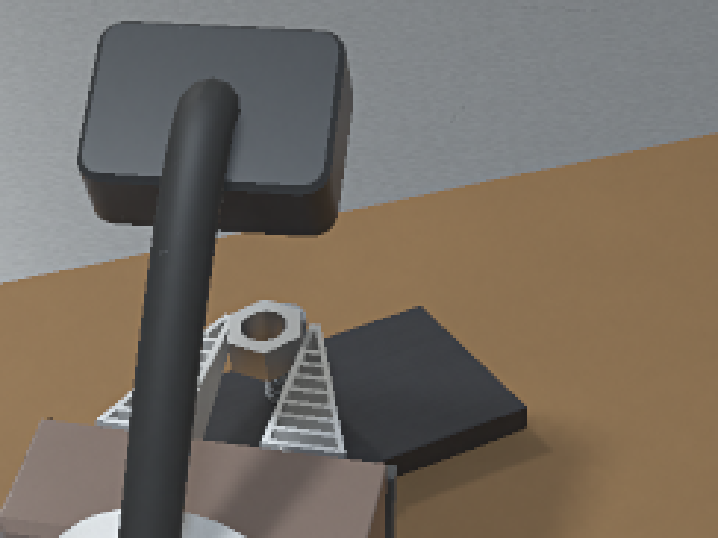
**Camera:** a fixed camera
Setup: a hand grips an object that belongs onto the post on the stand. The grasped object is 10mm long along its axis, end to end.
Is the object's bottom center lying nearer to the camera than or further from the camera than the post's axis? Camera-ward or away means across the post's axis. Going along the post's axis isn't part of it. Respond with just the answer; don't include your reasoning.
Nearer
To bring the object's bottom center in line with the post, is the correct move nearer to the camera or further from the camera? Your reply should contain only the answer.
Further
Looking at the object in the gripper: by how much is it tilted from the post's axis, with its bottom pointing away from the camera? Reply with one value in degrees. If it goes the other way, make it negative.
2.8
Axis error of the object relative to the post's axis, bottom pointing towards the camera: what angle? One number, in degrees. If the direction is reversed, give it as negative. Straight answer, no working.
-2.8
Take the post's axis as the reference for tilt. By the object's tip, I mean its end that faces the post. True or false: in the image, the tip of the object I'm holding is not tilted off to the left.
True
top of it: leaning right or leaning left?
left
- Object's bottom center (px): [268, 355]
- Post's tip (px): [285, 314]
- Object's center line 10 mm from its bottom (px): [264, 326]
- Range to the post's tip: 67.8 cm
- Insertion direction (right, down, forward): [0.02, 0.82, 0.57]
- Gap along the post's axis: 4.0 mm
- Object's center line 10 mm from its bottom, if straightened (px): [268, 325]
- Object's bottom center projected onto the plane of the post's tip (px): [268, 367]
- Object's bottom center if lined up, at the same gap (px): [285, 302]
